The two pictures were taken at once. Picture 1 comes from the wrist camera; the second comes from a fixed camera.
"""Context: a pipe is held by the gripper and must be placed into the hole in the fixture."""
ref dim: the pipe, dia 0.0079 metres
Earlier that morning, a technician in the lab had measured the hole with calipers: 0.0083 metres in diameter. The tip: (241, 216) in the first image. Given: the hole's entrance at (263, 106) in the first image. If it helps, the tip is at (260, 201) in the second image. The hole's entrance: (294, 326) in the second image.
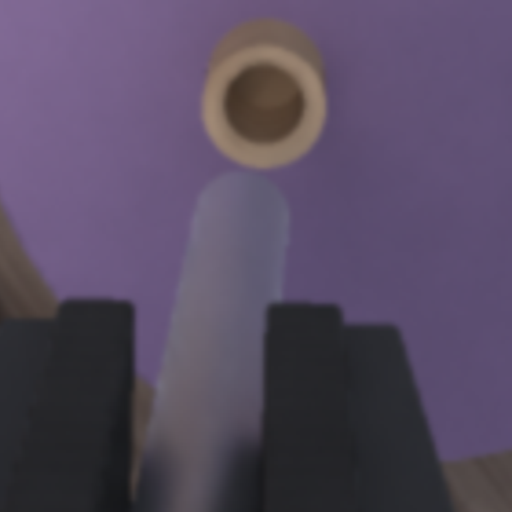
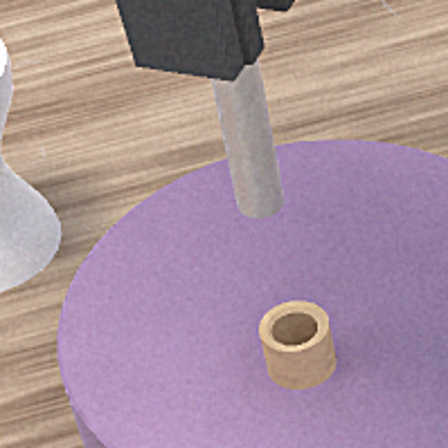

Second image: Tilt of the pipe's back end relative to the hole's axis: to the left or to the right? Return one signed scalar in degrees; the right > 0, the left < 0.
0.7
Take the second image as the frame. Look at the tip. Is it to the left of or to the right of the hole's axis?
Left
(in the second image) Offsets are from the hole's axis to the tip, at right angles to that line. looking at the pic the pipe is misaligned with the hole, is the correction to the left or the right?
to the right
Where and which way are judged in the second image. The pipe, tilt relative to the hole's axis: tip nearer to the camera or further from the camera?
Further
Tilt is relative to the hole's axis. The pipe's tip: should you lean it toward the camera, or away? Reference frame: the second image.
toward
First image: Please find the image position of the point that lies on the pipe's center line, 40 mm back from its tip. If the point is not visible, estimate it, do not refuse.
(202, 472)
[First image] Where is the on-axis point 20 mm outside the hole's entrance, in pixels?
(258, 178)
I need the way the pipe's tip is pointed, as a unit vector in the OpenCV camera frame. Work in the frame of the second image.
[0.04, 0.61, 0.79]
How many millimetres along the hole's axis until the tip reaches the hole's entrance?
30.9 mm
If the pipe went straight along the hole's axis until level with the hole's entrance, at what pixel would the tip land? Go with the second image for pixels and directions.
(288, 329)
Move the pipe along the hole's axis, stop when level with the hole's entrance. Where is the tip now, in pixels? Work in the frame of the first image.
(252, 100)
